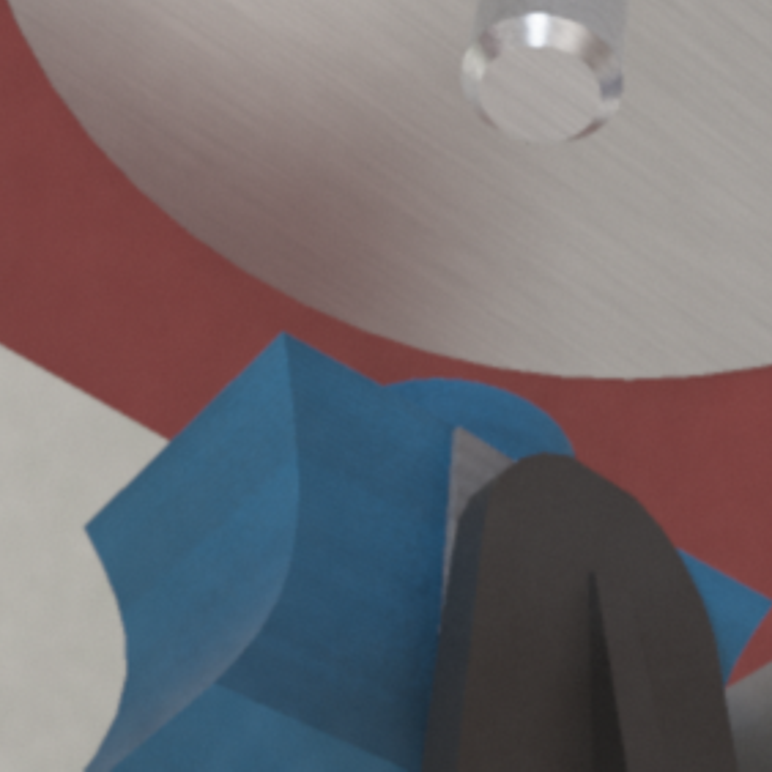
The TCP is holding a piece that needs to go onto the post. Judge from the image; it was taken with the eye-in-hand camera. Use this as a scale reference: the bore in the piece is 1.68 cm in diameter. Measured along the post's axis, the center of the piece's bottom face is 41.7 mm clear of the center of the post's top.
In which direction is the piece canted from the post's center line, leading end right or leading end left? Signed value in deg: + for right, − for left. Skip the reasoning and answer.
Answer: -5
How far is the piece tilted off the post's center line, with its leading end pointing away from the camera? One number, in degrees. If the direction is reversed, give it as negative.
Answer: 1
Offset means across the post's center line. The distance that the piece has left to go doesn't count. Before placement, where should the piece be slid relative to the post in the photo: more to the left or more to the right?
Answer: It should be slid more to the right.
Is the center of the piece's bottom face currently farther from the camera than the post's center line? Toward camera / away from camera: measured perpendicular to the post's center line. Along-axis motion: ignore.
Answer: yes
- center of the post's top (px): [539, 94]
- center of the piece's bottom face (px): [442, 469]
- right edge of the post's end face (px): [600, 103]
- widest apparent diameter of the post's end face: 122 px
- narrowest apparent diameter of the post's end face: 96 px
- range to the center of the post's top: 14.8 cm
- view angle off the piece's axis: 51°
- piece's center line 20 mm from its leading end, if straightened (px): [398, 730]
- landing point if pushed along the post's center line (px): [504, 115]
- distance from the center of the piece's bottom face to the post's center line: 4.4 mm
